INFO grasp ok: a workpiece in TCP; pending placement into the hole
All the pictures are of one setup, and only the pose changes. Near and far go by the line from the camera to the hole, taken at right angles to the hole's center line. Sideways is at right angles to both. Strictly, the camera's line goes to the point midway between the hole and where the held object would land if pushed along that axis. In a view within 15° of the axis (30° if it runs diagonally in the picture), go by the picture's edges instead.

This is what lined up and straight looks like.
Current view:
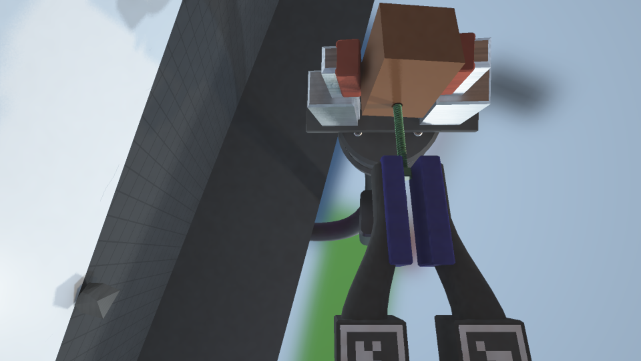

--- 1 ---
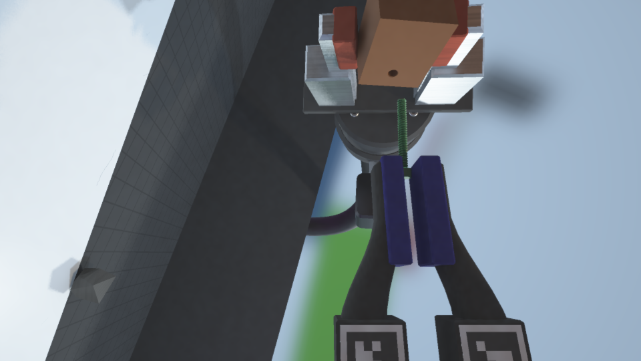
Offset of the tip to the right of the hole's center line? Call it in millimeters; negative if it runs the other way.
+2.0

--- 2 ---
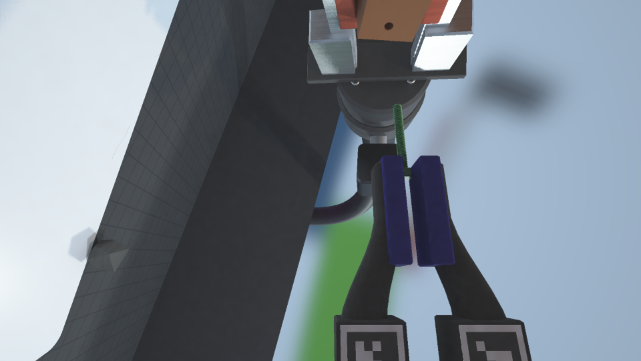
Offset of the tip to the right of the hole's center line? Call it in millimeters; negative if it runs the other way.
+0.3

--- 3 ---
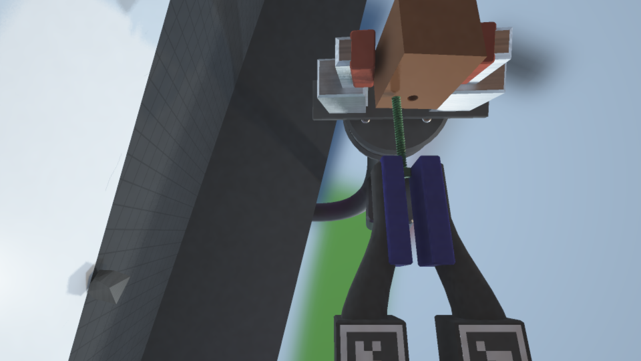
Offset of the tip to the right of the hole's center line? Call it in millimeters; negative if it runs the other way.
-5.2

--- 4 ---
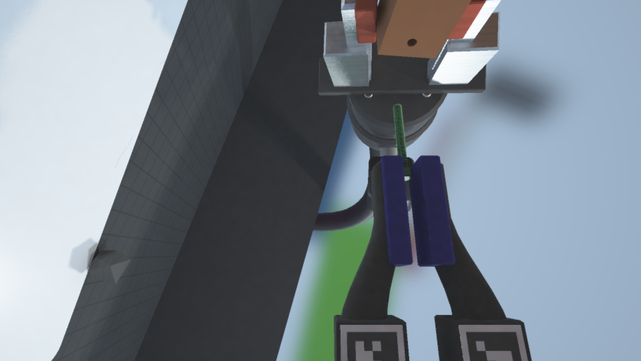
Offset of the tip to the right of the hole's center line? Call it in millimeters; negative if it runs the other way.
-7.1

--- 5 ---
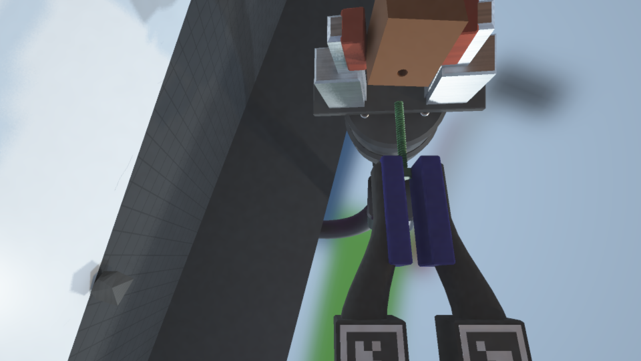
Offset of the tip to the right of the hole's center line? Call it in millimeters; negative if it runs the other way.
-2.2

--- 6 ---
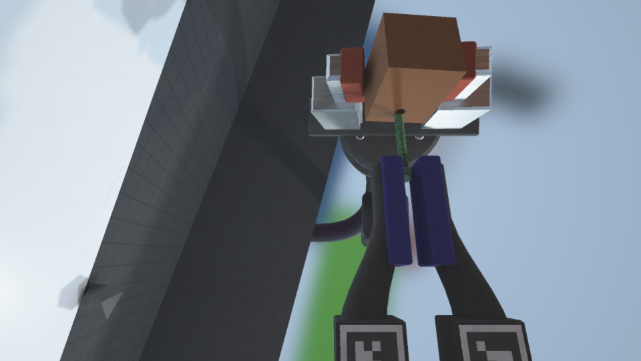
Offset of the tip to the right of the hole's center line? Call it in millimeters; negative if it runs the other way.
-0.7

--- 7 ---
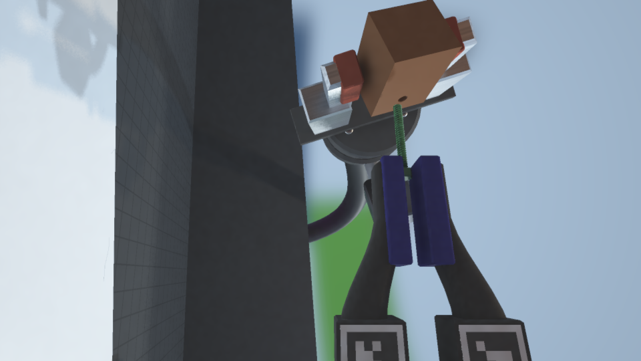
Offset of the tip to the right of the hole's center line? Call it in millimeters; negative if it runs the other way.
-2.6
